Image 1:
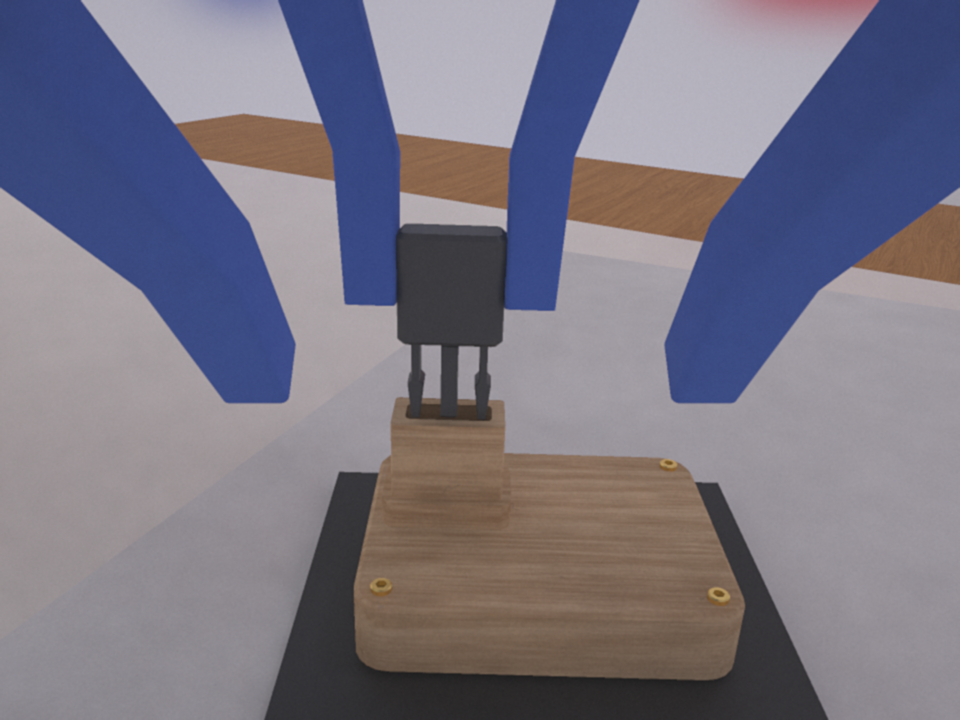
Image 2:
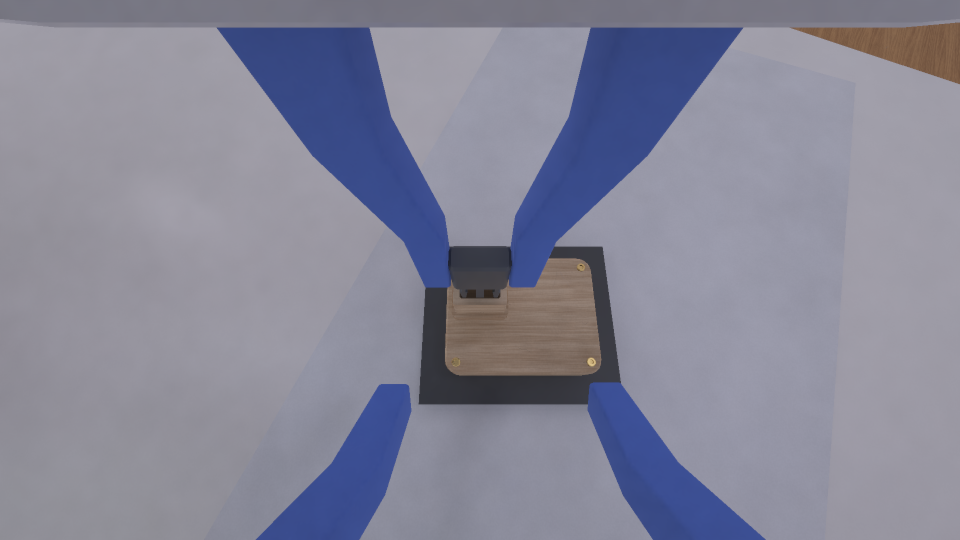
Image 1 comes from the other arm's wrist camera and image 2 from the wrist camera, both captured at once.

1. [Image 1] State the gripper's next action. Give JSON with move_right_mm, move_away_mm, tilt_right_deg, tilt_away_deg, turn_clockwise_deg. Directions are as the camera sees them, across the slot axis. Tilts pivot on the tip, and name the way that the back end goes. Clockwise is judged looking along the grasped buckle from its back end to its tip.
{"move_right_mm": 0.0, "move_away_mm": 0.0, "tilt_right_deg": 0, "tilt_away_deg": 0, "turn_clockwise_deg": 0}
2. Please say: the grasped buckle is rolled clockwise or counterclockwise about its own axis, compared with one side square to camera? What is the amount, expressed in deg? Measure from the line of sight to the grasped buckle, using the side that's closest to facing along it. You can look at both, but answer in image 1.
1.8° clockwise
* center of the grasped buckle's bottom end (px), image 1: (449, 411)
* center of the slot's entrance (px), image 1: (449, 412)
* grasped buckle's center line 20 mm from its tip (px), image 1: (450, 322)
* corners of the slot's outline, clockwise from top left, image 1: (407, 403), (491, 405), (491, 421), (404, 418)
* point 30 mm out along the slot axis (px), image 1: (451, 276)
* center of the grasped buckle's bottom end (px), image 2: (480, 290)
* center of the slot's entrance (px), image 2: (480, 290)
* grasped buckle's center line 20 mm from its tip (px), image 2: (480, 276)
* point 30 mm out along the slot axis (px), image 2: (480, 267)
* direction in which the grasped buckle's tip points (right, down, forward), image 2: [0.00, 0.34, 0.94]
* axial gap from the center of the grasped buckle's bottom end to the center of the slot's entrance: 0.1 mm
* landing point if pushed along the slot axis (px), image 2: (480, 290)
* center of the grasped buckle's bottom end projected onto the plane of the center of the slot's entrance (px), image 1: (449, 412)
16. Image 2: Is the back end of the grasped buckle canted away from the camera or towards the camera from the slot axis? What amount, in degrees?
0.0°
